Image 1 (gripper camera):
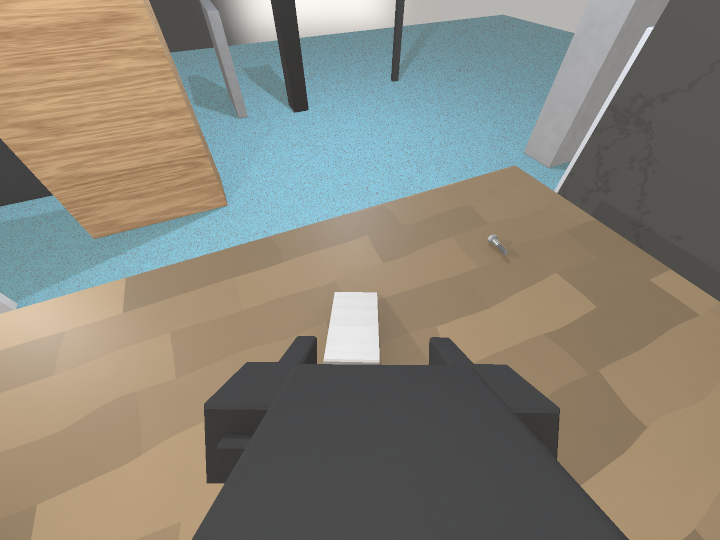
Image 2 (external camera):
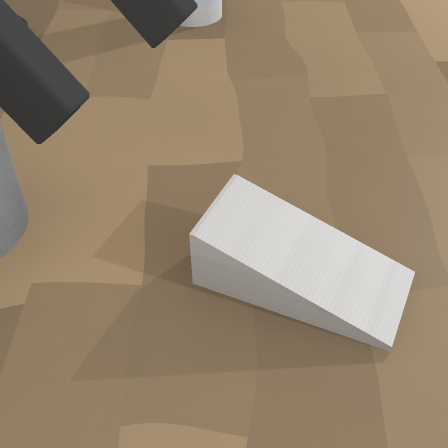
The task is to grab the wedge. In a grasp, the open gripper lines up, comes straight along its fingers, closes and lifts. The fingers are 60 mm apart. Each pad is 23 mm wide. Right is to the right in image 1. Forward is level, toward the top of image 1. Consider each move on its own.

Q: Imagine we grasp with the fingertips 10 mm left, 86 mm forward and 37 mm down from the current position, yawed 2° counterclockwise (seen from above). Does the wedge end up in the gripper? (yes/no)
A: no

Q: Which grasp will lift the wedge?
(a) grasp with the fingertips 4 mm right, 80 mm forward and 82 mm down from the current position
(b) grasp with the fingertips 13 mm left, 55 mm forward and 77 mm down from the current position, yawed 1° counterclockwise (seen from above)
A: (b)

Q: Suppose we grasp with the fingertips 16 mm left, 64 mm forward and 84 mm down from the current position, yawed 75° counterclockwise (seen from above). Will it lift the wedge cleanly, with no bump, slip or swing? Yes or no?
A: No

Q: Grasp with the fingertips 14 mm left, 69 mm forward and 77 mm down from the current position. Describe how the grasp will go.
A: It's held firmly, and lifts cleanly.

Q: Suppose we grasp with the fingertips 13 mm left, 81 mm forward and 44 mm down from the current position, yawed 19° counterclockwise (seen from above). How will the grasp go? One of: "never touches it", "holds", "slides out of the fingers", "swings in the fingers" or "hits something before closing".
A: never touches it
